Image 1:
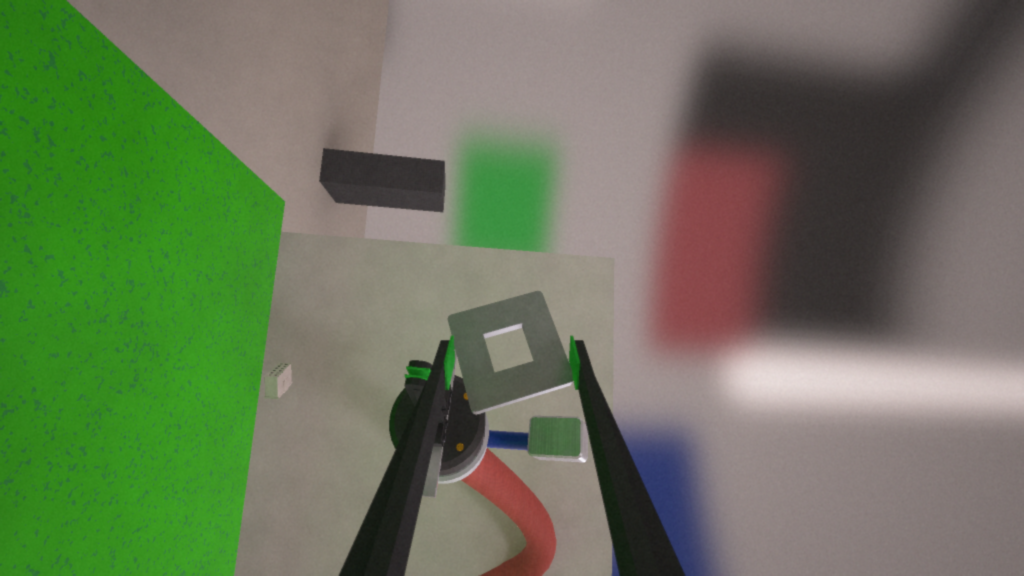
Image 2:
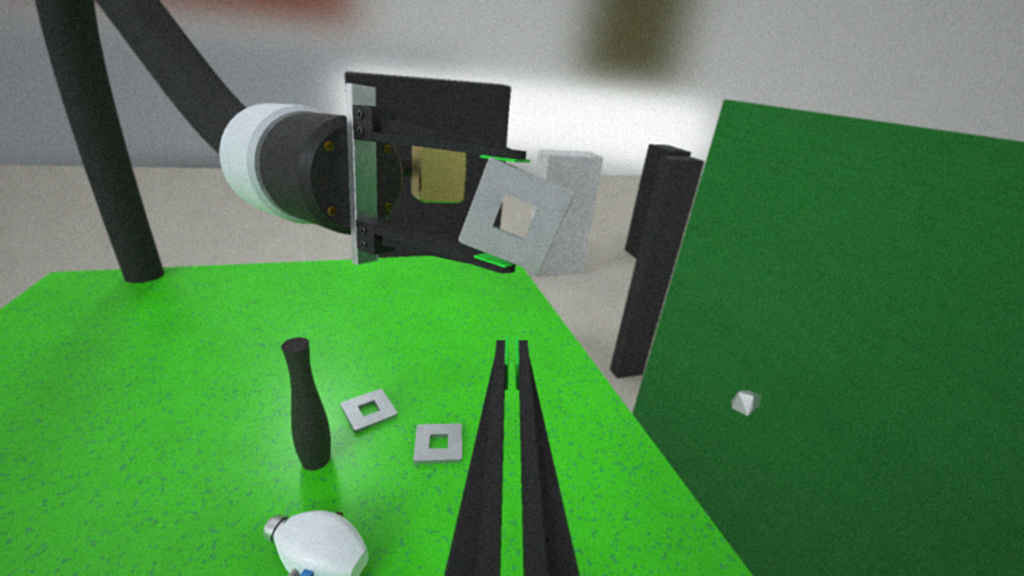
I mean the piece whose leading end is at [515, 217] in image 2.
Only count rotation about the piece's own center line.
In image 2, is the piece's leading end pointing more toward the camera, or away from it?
toward
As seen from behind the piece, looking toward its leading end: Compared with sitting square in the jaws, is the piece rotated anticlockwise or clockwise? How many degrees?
anticlockwise, 17°
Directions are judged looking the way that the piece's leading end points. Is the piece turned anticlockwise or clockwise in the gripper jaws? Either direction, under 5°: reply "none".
anticlockwise
